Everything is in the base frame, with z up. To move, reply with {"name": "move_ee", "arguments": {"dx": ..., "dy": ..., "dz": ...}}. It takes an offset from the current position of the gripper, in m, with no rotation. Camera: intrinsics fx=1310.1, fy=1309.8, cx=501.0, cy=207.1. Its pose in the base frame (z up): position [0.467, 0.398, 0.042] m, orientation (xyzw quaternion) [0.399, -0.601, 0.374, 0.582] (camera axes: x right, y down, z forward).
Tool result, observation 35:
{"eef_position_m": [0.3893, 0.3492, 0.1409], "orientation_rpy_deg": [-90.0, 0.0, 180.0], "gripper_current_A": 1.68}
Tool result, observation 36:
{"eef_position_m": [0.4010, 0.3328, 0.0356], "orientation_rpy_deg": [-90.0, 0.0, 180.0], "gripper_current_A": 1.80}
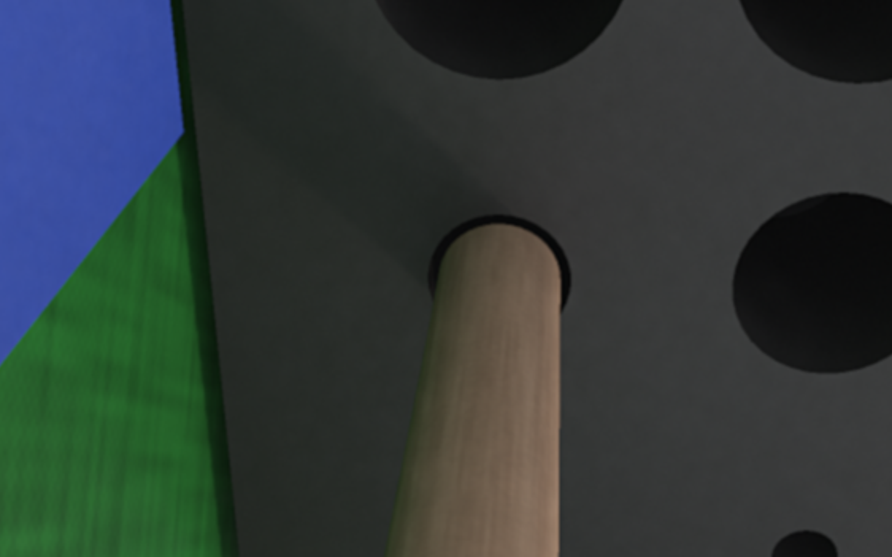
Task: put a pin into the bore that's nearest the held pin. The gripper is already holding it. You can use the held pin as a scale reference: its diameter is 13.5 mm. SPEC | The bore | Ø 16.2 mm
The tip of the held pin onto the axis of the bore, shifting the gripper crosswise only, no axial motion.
{"name": "move_ee", "arguments": {"dx": -0.0002, "dy": 0.0000, "dz": 0.0000}}

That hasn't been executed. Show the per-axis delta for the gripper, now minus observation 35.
[0.0117, -0.0164, -0.1053]
